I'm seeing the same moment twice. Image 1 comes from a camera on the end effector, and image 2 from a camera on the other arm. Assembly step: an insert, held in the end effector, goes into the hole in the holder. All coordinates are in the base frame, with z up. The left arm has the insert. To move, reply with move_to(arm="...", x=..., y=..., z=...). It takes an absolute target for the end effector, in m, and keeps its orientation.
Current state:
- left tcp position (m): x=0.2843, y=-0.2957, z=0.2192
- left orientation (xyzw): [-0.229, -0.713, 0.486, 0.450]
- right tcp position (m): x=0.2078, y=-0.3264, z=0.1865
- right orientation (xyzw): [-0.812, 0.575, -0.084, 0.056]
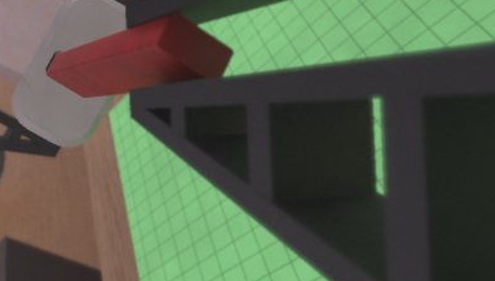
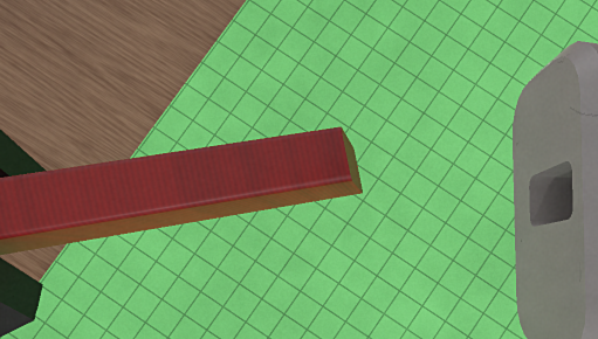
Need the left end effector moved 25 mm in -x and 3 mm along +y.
move_to(arm="left", x=0.2593, y=-0.2927, z=0.2192)
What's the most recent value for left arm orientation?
[-0.229, -0.713, 0.486, 0.450]
